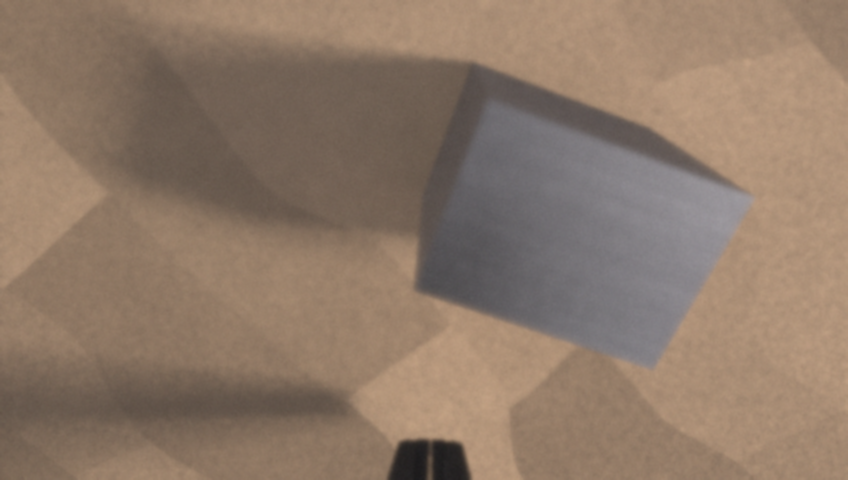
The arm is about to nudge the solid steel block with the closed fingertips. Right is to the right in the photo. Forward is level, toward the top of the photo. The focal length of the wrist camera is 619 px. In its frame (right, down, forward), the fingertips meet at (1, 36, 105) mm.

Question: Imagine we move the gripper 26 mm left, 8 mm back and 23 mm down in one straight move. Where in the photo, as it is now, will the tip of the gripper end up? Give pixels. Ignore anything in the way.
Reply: (308, 405)

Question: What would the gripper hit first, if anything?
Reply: The table

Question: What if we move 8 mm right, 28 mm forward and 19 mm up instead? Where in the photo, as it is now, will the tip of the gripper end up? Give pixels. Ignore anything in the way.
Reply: (489, 375)

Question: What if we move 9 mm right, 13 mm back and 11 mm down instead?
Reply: (477, 467)
